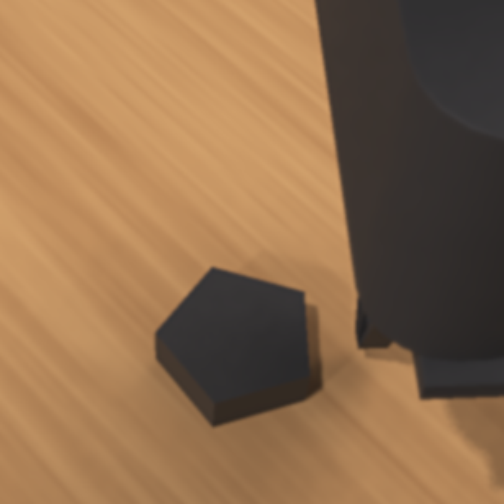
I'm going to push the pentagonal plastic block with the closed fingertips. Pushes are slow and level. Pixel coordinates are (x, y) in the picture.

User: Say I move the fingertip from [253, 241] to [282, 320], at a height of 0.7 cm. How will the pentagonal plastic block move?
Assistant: It slides, and turns clockwise by about 25° (seen from above).

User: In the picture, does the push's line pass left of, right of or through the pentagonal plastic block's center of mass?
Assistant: Right of it

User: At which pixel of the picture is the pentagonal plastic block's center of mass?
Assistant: [237, 345]
